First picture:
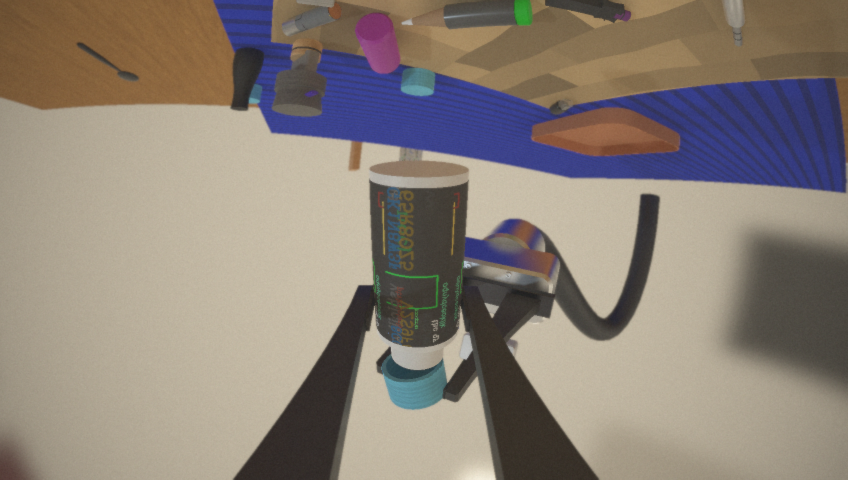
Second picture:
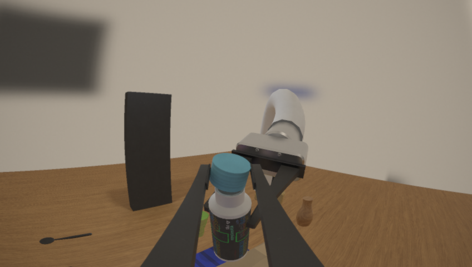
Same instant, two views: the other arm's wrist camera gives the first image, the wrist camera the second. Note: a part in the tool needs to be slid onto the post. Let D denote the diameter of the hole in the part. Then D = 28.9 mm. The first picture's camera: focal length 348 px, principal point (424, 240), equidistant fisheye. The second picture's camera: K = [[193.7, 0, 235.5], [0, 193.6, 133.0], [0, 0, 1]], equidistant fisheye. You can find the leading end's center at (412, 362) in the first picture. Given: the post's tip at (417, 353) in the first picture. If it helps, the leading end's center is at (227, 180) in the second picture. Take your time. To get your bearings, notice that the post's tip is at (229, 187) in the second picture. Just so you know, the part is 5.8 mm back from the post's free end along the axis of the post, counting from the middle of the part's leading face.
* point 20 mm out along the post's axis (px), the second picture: (229, 168)
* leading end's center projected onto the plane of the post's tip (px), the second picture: (227, 185)
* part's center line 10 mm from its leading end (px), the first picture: (415, 376)
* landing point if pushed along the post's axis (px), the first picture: (412, 354)
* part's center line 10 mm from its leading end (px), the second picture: (229, 171)

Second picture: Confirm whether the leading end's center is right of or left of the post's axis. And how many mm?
left, 1.9 mm

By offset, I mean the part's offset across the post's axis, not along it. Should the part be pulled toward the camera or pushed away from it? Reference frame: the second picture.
pulled

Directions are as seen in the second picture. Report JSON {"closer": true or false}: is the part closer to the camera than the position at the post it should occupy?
{"closer": false}

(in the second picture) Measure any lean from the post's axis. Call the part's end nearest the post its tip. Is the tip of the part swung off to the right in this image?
No.

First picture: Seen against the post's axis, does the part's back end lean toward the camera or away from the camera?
toward

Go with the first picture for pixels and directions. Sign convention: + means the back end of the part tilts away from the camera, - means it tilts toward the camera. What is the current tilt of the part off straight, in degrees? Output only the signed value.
-6
